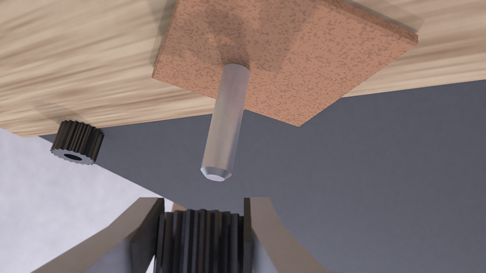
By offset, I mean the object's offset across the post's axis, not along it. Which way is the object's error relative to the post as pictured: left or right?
Left
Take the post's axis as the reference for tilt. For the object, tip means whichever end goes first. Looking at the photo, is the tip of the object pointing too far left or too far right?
It's pointing too far left.
